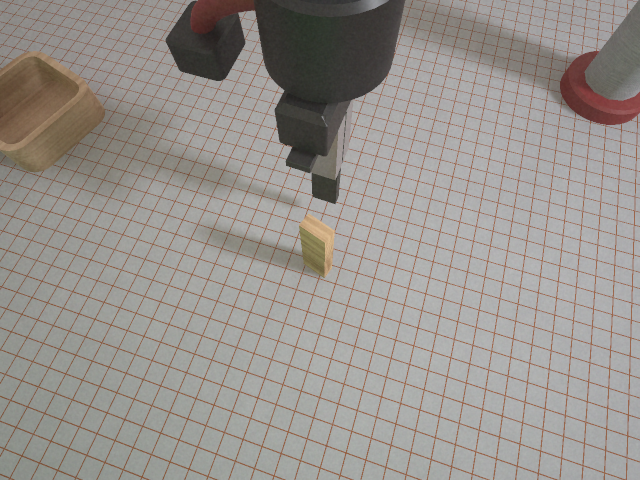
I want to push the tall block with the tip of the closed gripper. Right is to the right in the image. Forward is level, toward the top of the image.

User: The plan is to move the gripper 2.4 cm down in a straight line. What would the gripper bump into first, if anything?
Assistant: Nothing
